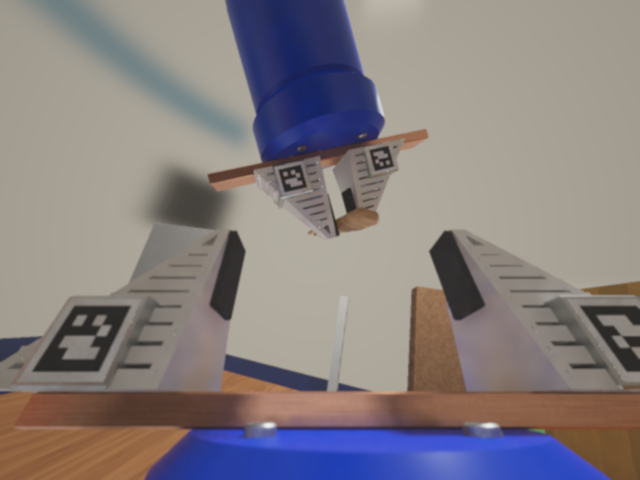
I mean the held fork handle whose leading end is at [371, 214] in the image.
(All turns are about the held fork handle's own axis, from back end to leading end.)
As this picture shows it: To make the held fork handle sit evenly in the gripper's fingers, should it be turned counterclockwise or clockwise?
Counterclockwise
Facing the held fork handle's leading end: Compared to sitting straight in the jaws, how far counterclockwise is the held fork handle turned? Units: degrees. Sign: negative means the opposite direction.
-29
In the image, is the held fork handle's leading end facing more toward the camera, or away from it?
Toward
